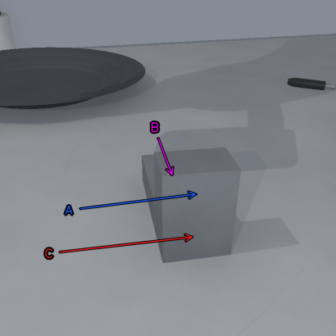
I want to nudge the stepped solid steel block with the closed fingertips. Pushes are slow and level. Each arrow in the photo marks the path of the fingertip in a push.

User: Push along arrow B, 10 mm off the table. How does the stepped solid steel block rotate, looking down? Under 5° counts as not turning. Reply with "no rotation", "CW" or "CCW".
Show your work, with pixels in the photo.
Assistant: The push goes from (158, 138) to (171, 174).
In the photo, it goes mostly down.
The center of mass is at (185, 196). Projected to the push's height, it's at (184, 206).
The push's line passes through the center of mass.
Pushing down, through the center of mass, slides it with almost no turn.
Answer: no rotation
